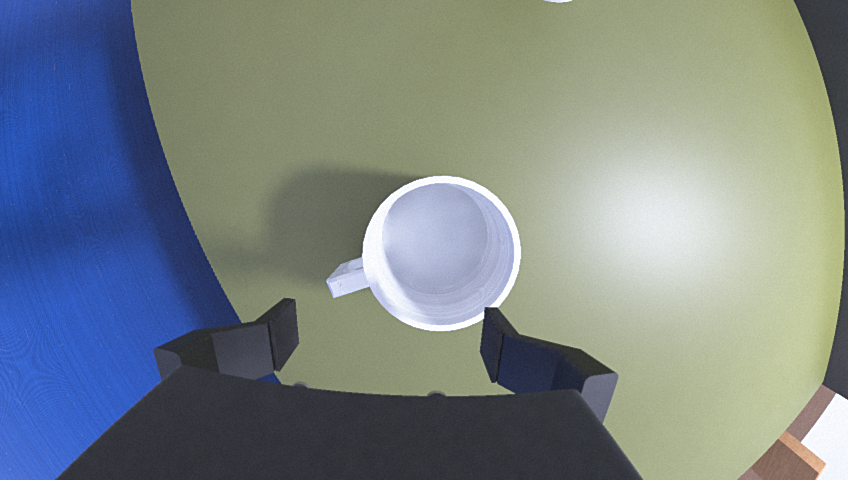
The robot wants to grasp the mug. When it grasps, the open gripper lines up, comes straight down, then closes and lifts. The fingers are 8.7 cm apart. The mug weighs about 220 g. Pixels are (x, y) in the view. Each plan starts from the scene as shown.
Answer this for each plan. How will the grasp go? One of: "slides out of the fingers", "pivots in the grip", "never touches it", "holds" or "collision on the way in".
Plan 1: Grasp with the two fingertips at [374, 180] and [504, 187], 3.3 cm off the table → slides out of the fingers
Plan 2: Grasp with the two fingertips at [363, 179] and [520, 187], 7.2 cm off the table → slides out of the fingers
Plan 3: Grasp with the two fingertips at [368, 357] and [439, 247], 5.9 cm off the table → holds
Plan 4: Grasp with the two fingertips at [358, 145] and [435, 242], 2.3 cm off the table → holds
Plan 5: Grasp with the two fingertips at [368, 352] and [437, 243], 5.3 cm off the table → holds
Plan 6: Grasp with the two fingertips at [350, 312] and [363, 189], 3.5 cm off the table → holds
